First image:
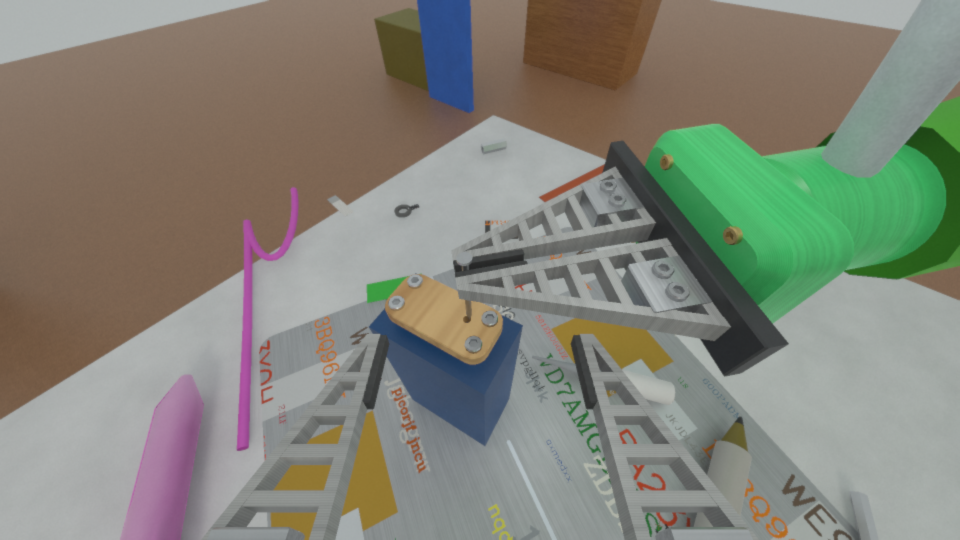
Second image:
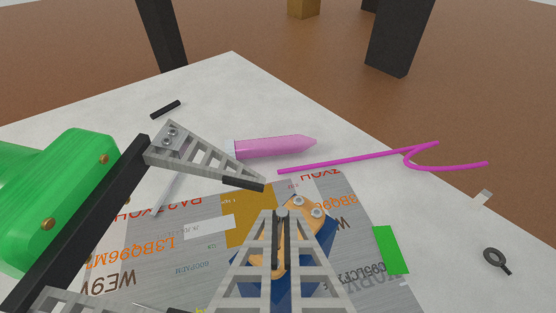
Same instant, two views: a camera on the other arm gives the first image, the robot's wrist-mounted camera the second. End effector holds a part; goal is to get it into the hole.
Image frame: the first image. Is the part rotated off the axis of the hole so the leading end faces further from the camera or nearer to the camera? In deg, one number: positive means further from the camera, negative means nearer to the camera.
-3.7

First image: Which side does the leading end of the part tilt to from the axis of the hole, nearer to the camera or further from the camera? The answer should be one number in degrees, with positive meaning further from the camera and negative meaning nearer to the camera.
-3.7
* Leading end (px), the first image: [469, 318]
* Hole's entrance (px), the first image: [466, 319]
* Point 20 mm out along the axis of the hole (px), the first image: [464, 290]
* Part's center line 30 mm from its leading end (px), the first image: [465, 268]
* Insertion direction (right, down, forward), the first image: [0.02, 0.61, 0.79]
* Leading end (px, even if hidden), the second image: [277, 248]
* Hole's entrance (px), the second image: [277, 247]
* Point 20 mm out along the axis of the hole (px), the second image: [277, 227]
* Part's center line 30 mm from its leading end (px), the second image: [281, 217]
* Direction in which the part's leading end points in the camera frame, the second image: [-0.06, 0.69, 0.72]
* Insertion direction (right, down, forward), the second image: [0.00, 0.69, 0.72]
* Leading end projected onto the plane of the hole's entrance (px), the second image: [277, 249]
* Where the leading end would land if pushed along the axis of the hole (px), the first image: [469, 319]
